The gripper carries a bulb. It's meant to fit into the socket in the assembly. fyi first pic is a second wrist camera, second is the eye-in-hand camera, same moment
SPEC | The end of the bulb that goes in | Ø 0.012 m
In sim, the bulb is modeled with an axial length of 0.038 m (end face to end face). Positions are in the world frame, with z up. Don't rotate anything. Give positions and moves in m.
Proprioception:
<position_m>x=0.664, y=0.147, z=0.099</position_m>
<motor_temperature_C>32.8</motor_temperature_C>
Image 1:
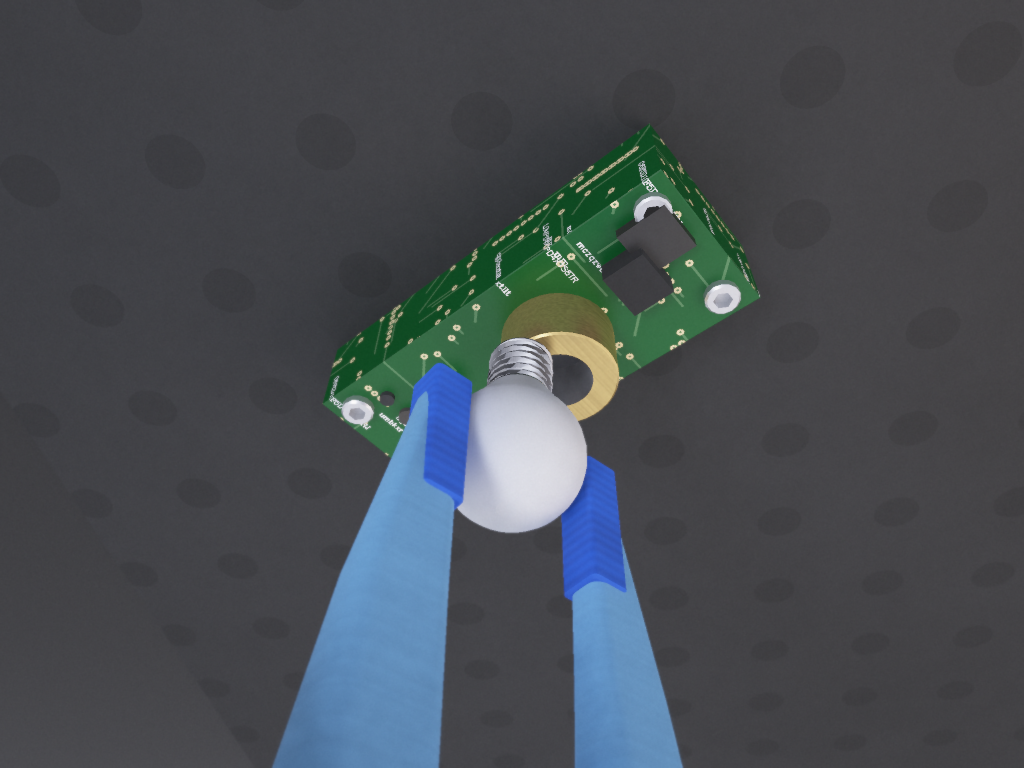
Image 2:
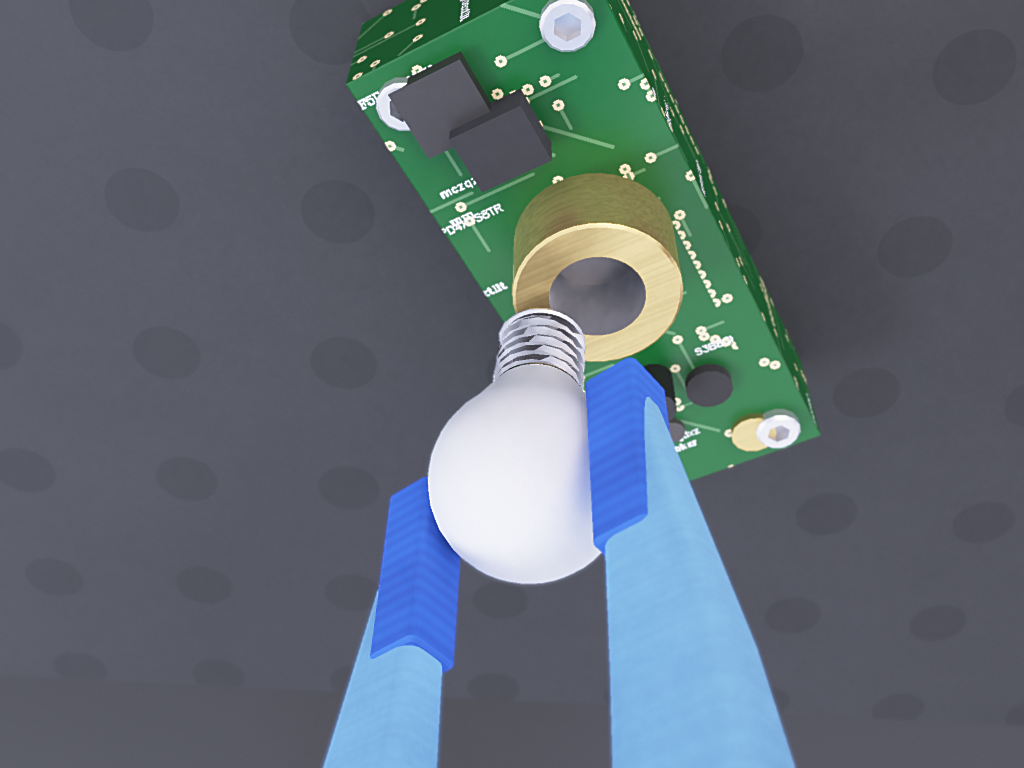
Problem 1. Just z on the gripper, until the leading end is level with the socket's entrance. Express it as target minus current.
x=0.000, y=0.000, z=-0.002
